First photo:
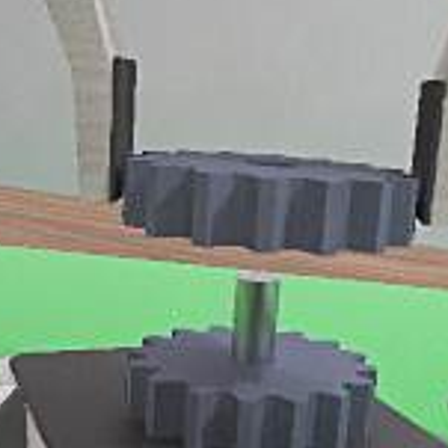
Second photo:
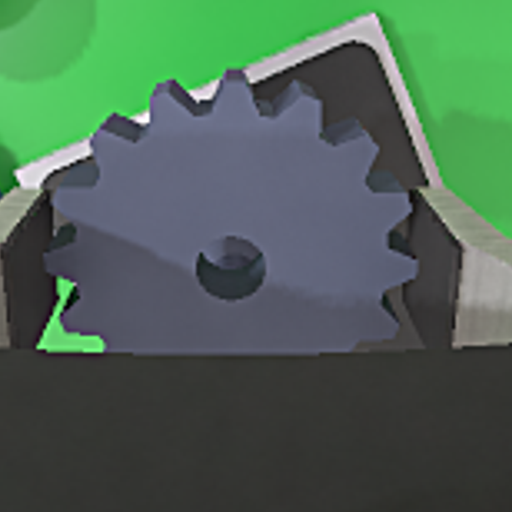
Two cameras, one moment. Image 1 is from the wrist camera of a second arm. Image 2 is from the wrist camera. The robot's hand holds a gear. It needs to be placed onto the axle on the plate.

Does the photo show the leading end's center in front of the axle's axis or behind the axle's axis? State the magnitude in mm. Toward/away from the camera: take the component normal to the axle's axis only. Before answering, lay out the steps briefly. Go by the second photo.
The second photo: leading end at (230, 239), axle at (235, 316)
The first photo: leading end at (267, 227), axle at (258, 276)
Let g be the gap along the axis, d the offset away from the second photo's camera, and s the offset to the right in the second photo
s ≈ -0.5 mm
In the second photo it looks -12.7 mm out along the axis: 0.45 g + 0.89 d = -12.7
In the first photo it looks 9.8 mm out along the axis: 0.98 g + 0.21 d = 9.8
Solving: g = 14.6 mm, d = -21.7 mm
Final answer: In front, 21.7 mm
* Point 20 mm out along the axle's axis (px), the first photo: (264, 188)
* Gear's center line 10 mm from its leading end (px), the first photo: (271, 177)
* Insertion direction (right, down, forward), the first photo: [-0.07, 0.97, 0.21]
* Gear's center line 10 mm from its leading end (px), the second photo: (231, 262)
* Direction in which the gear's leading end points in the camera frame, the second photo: [0.00, -0.18, 0.98]
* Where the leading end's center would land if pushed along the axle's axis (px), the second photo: (230, 211)
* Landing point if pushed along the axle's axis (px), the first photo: (262, 299)
